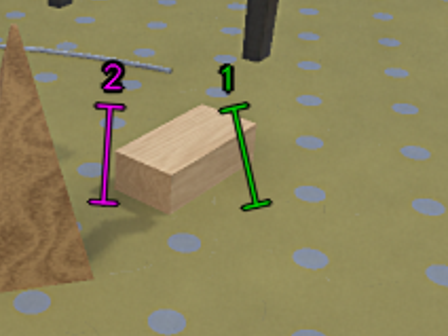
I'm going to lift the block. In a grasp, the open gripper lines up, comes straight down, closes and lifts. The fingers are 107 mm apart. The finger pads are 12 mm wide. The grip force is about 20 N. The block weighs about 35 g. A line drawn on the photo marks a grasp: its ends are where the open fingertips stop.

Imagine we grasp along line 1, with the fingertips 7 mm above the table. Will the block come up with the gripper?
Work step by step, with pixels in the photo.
Open fingertips: (256, 205) and (233, 108)
Way in: clear.
The fingers overlap it by 16 mm from their tips.
They meet a corner or a slope.
That's too steep for friction to hold.
Answer: No
